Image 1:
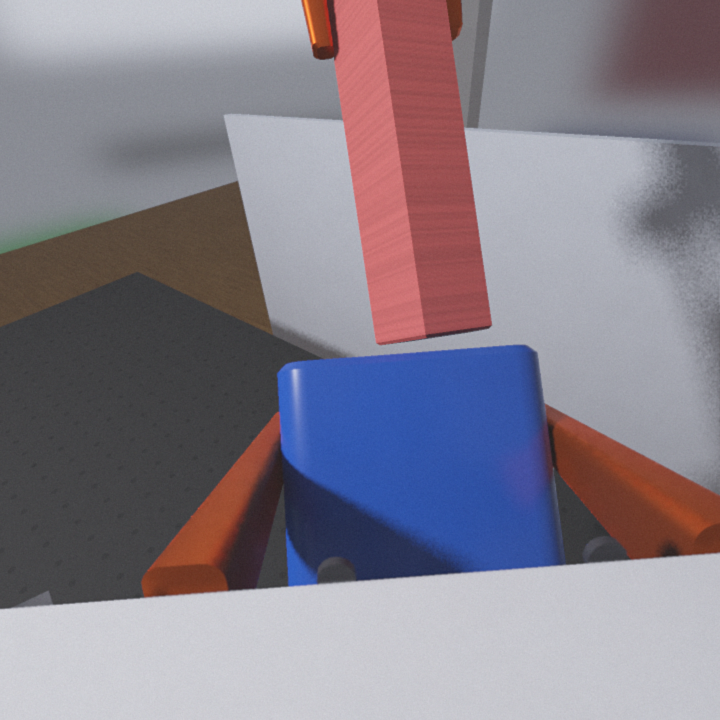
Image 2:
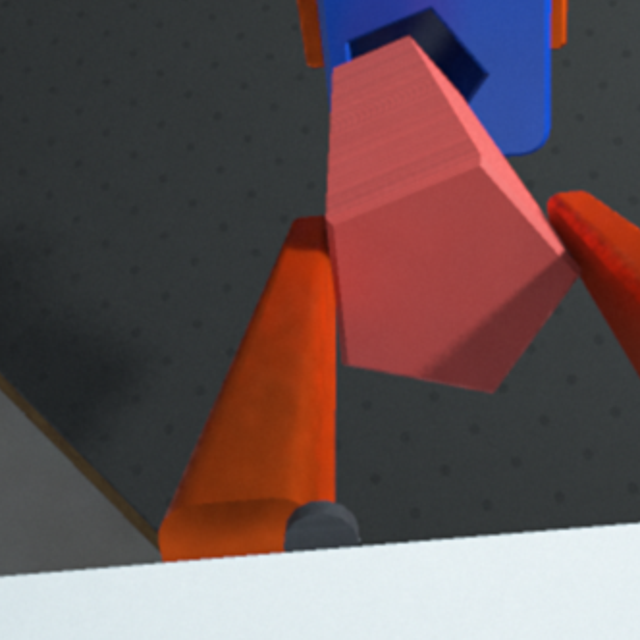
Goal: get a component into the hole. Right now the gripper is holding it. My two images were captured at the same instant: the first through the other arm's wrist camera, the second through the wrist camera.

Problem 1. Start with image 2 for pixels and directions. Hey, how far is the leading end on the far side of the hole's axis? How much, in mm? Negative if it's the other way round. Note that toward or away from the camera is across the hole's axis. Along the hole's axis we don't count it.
3
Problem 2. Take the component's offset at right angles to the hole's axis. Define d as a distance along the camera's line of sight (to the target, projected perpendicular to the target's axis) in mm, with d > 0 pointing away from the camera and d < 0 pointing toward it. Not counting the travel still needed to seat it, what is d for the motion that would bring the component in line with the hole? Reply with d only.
-3
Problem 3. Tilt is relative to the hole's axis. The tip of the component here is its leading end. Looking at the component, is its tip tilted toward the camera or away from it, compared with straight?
away
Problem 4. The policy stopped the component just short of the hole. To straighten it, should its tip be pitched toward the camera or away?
Its tip should be pitched toward the camera.
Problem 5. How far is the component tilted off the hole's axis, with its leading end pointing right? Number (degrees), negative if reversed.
-4
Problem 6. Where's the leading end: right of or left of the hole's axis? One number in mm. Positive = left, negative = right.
6
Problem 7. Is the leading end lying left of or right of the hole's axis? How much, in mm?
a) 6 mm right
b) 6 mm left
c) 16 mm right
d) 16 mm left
b
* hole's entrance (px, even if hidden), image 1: (420,365)
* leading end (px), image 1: (434,337)
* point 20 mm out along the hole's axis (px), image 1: (414,305)
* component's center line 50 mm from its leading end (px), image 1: (412,190)
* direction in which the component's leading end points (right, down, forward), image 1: [0.15, 0.99, 0.02]
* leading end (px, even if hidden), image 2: (392,102)
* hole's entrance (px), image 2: (411,80)
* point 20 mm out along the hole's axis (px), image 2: (413,104)
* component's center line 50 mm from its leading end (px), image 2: (406,151)
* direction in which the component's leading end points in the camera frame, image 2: [-0.01, -0.27, 0.96]
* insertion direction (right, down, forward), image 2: [0.05, -0.41, 0.91]
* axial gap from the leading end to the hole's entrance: 9 mm
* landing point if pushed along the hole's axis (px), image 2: (392,91)
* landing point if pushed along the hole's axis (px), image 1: (437,364)
